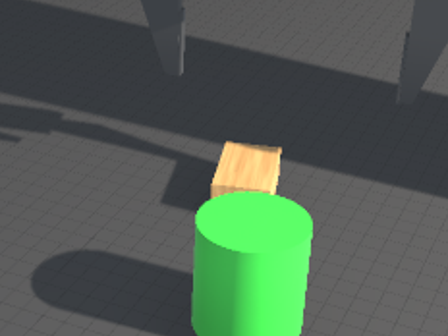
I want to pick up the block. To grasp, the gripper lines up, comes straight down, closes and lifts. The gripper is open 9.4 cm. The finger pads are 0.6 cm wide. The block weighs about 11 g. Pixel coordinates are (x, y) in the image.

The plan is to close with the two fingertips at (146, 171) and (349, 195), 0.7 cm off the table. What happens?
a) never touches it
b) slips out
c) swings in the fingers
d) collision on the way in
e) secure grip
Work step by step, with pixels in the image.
Way in: clear.
The fingers overlap it by 1.0 cm from their tips.
Width at the pads: 2.5 cm
Once gripped, the pads press on it head-on.
Weight: about 11 g
Center of mass: (246, 181), 0.1 cm horizontally from the middle of where it's gripped
The pads can hold that.
Answer: e
